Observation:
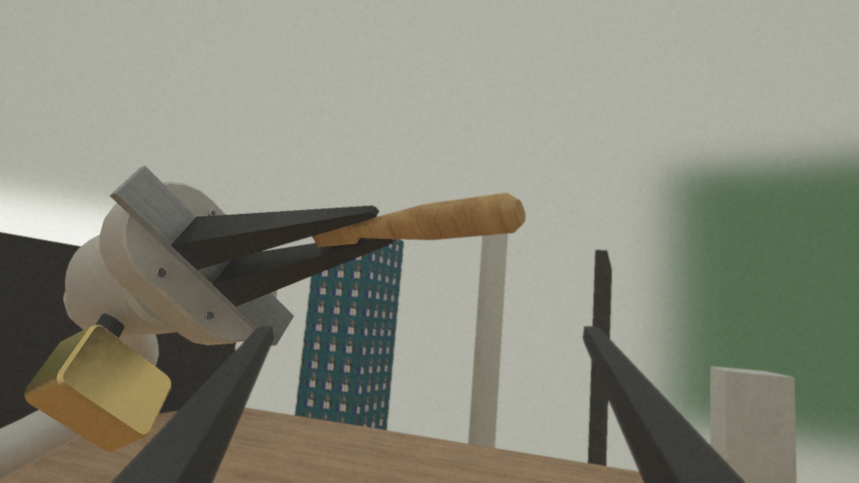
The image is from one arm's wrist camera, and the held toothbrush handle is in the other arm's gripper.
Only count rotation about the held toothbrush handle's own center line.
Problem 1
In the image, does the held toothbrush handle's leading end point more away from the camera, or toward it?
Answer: Toward
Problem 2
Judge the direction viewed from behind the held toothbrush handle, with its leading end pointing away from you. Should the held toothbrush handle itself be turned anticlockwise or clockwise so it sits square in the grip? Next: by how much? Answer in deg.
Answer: Clockwise, 9 deg
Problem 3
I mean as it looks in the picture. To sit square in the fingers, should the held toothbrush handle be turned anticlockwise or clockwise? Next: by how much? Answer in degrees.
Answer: Anticlockwise, 9 deg
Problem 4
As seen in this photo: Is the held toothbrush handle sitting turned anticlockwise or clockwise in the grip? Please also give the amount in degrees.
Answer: Clockwise, 9 deg
